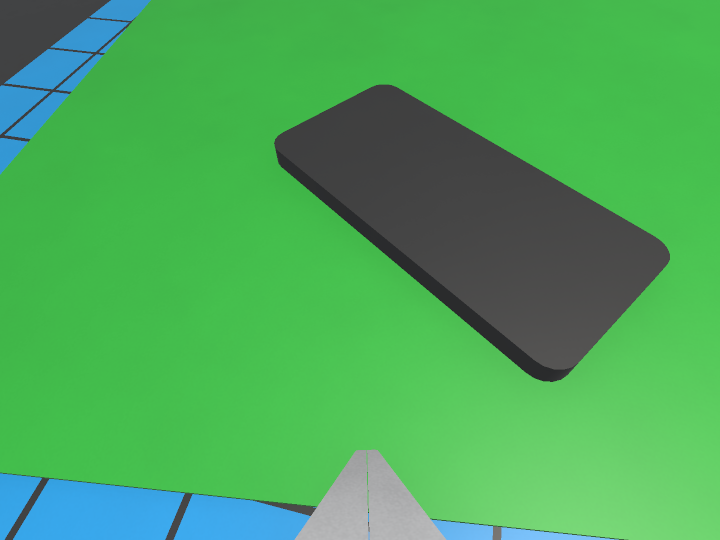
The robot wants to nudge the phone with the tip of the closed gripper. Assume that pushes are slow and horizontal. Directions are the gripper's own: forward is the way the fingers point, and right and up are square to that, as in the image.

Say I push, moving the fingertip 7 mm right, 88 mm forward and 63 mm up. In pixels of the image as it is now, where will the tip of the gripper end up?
[376, 179]

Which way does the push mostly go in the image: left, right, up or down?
up

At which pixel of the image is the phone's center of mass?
[446, 197]

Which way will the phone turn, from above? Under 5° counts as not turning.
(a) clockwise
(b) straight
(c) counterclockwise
a
